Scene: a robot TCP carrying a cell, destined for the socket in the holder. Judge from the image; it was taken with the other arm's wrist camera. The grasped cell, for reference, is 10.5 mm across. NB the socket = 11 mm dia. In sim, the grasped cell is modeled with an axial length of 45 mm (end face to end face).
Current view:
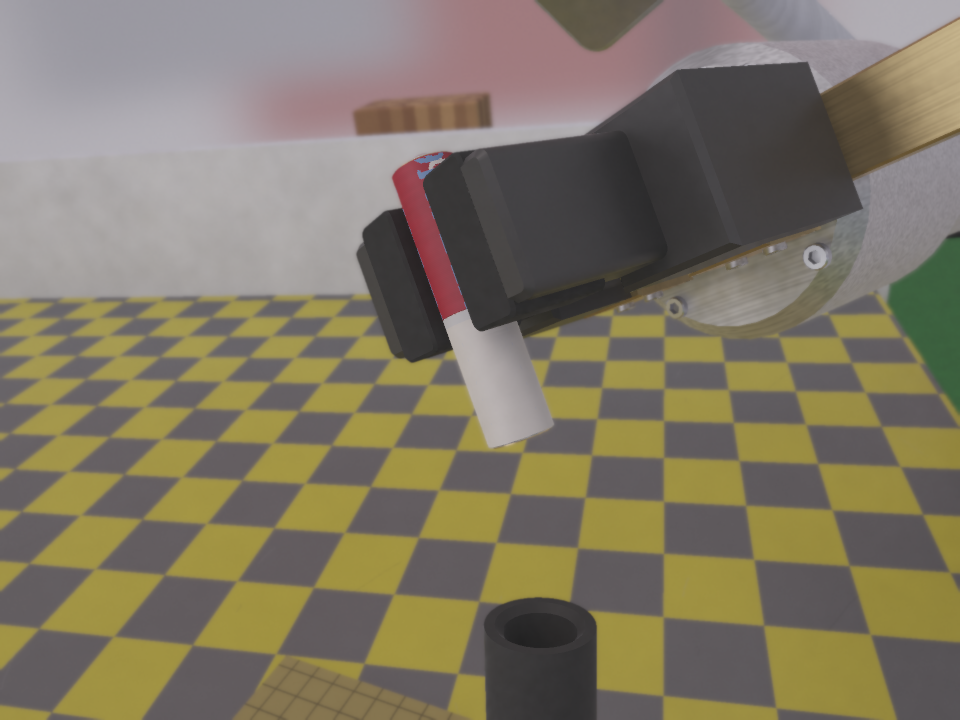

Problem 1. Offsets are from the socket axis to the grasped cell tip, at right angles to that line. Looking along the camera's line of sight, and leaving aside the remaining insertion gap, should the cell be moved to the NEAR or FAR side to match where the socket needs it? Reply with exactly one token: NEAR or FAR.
NEAR

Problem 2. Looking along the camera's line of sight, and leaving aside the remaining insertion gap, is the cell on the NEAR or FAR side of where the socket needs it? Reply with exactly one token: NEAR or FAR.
FAR

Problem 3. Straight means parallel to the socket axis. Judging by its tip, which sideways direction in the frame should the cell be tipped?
Left

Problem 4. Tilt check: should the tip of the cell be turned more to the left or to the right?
left

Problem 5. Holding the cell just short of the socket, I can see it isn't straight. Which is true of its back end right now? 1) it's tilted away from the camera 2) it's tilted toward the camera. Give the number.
1

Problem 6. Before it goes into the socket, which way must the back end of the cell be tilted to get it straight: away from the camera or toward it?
The back end must be tilted 9.8° toward the camera.

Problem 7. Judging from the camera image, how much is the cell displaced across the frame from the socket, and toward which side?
2.3 mm toward the left
